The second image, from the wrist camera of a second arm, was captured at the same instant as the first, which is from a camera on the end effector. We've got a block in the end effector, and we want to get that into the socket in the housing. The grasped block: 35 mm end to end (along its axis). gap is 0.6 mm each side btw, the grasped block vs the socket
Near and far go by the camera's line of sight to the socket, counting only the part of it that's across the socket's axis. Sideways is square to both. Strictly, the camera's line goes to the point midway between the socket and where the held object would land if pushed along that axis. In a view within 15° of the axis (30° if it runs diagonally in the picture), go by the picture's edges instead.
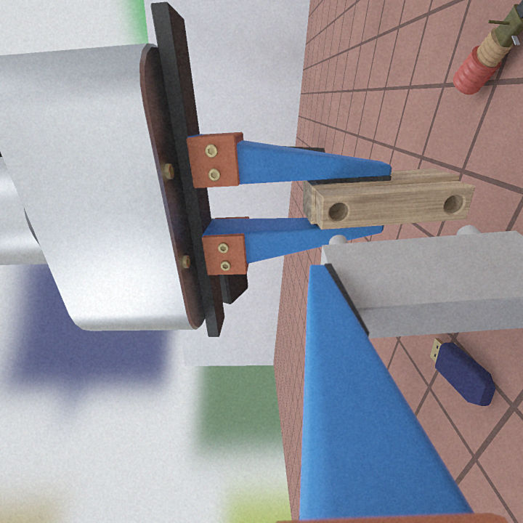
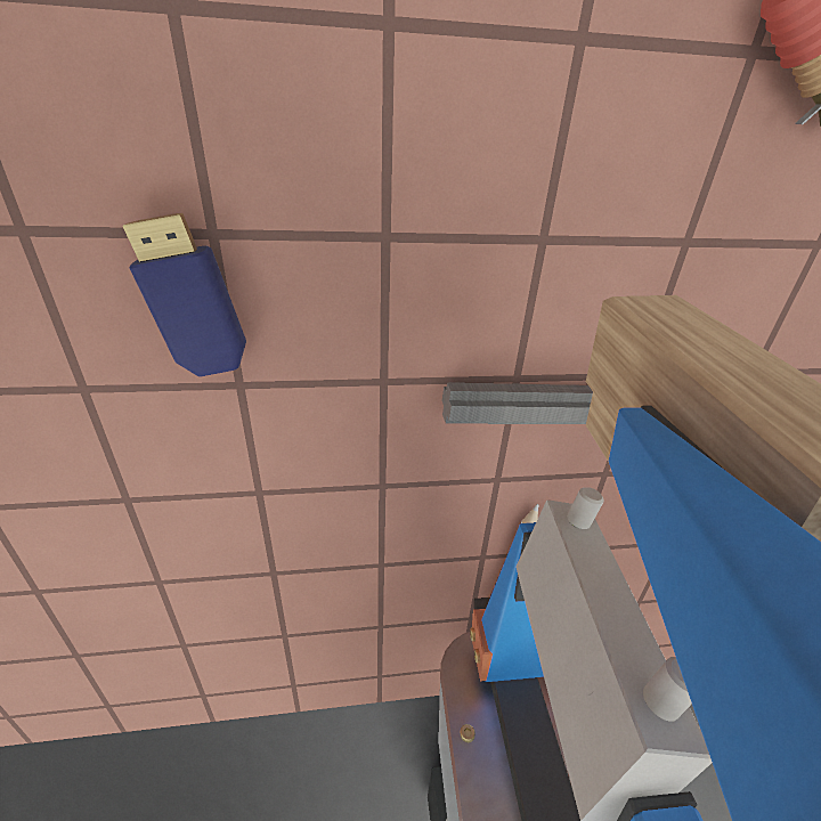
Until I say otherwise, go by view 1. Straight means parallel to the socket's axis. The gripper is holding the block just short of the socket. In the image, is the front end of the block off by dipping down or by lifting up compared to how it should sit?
up
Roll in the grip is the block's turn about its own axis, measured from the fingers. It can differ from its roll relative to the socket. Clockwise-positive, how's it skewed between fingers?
-4.4°
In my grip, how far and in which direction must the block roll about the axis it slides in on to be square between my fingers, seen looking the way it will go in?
4.4° clockwise
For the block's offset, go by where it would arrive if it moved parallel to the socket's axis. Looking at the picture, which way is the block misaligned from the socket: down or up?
Down
